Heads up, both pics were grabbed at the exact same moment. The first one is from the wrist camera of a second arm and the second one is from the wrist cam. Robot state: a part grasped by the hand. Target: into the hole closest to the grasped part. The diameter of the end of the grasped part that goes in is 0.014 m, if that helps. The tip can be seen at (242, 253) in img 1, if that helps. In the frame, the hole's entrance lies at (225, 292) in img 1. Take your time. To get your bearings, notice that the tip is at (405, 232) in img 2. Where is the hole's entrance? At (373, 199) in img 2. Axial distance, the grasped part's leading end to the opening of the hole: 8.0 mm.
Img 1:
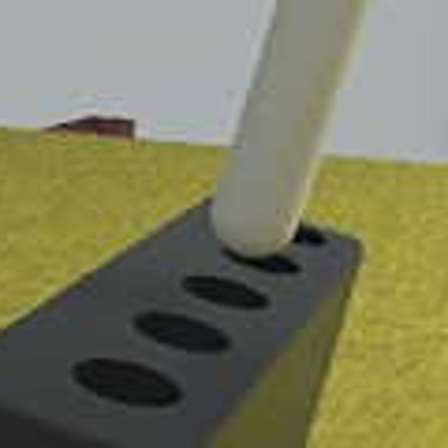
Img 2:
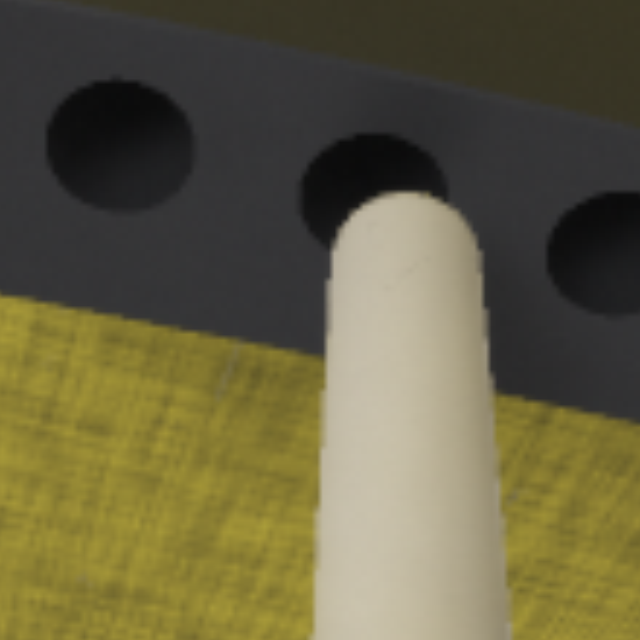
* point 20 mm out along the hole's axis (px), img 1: (255, 177)
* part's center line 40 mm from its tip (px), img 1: (320, 14)
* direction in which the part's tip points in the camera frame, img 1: [-0.28, 0.90, 0.33]
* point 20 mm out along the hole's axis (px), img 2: (370, 306)
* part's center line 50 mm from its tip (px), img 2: (410, 540)
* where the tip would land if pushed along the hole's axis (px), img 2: (405, 192)
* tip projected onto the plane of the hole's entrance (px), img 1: (230, 299)
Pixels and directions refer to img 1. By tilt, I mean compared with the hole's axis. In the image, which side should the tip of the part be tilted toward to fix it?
Right
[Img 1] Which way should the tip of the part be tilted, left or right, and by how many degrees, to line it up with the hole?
Right, 3 degrees
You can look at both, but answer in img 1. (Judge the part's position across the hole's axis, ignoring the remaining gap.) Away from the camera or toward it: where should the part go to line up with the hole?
Away from it
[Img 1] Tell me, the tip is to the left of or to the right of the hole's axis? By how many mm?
right, 1.0 mm
